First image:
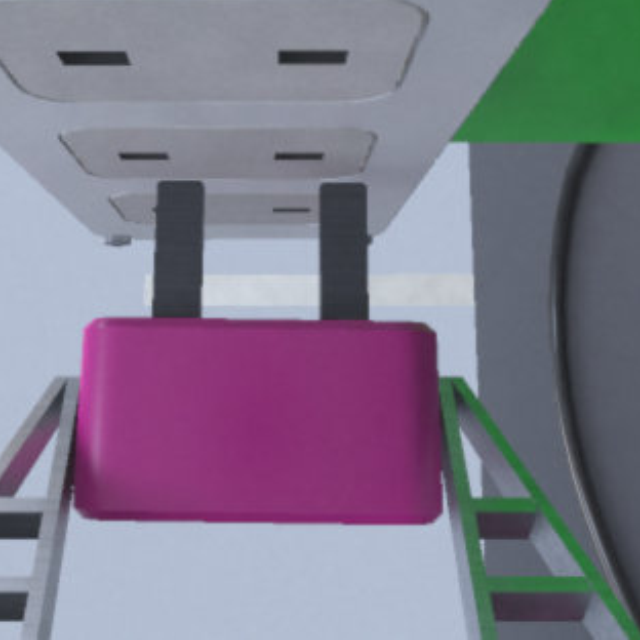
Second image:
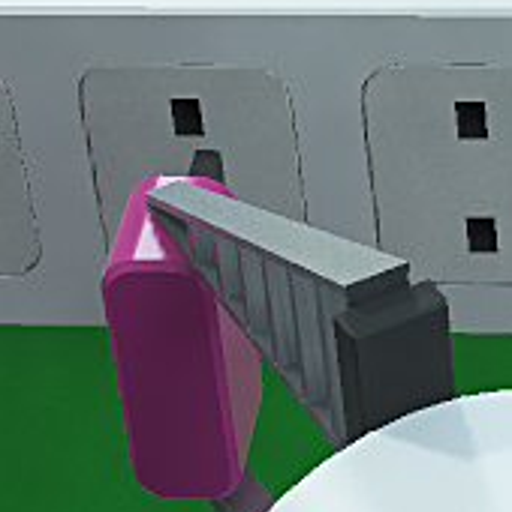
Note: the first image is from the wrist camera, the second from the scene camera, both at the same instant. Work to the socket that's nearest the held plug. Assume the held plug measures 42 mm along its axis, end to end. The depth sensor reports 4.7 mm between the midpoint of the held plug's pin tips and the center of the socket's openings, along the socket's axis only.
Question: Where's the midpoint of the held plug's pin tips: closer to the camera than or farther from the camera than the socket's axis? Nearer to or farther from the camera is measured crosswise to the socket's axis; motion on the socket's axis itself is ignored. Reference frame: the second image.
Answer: Farther

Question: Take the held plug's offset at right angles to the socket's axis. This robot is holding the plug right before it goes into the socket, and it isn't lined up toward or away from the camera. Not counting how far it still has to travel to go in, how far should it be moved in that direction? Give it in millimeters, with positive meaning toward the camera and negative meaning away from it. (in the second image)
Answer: +4.0 mm

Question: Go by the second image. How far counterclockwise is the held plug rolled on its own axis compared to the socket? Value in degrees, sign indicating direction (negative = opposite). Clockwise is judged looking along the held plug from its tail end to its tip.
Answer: 0

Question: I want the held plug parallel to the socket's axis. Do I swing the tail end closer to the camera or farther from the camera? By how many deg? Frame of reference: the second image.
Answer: 1° farther

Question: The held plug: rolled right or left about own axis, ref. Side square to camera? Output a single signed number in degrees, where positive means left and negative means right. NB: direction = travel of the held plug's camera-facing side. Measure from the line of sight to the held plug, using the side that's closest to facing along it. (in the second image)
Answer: 20
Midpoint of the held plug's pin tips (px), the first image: (262, 183)
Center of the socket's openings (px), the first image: (221, 156)
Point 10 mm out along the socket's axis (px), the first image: (220, 226)
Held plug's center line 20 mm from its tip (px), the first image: (260, 333)
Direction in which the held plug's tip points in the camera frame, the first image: [0.01, -0.96, 0.30]
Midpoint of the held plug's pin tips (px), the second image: (219, 222)
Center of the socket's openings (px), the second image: (196, 175)
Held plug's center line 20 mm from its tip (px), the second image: (197, 298)
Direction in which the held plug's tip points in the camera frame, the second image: [0.12, -0.64, 0.76]
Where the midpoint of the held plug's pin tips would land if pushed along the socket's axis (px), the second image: (224, 205)
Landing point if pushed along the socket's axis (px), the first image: (262, 150)
